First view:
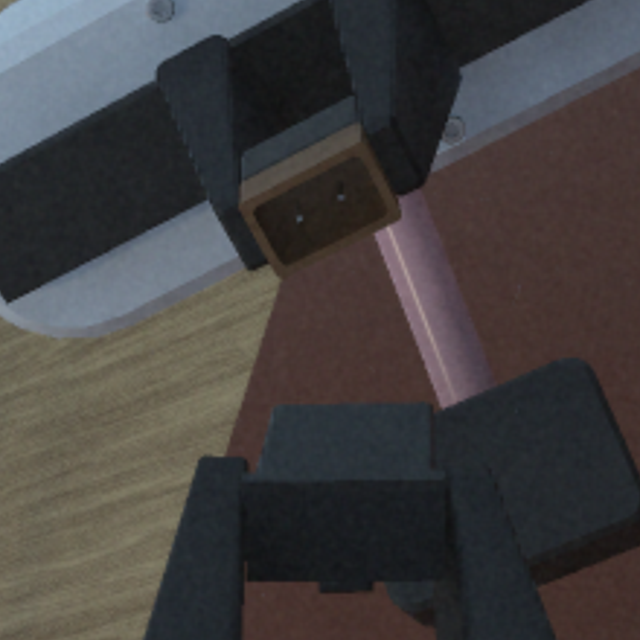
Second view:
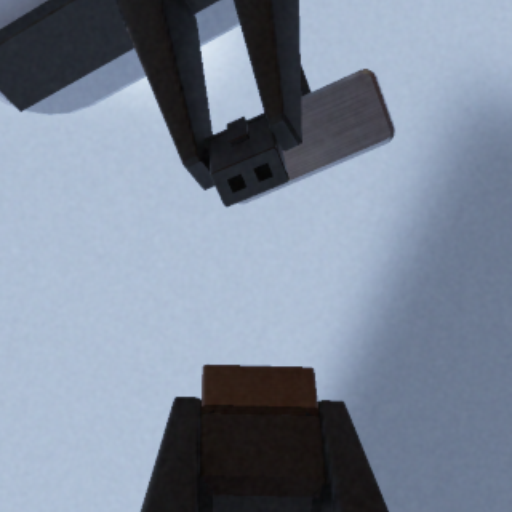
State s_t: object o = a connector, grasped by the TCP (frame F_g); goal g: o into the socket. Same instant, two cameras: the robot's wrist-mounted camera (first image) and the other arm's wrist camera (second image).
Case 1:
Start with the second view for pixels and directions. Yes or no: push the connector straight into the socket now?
No. Tilt the connector's back end 2° to the right and 7° nearer to the camera, pivoting on its leading end. Roll it 25° anticlockwise, as seen from its back end. Move the connector 3 mm further from the camera. Then slide it straight in.
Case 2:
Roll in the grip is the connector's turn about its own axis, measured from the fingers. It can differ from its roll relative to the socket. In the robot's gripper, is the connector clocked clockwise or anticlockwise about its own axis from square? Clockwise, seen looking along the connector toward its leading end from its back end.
Anticlockwise
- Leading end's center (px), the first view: (353, 445)
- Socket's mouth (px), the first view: (320, 211)
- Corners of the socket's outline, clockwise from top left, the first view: (250, 209), (359, 153), (390, 214), (283, 268)
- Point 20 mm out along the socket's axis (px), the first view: (325, 266)
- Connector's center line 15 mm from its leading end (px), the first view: (346, 507)
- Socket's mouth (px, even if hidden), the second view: (256, 391)
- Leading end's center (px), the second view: (250, 178)
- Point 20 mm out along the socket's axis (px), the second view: (253, 313)
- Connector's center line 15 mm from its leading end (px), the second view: (246, 150)
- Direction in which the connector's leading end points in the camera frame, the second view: [0.05, 0.62, -0.78]
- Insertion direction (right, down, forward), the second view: [0.01, 0.72, -0.70]
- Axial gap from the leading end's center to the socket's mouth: 61 mm
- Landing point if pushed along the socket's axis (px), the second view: (258, 378)
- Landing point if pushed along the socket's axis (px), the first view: (332, 231)
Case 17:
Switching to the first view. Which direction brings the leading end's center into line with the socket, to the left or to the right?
Left
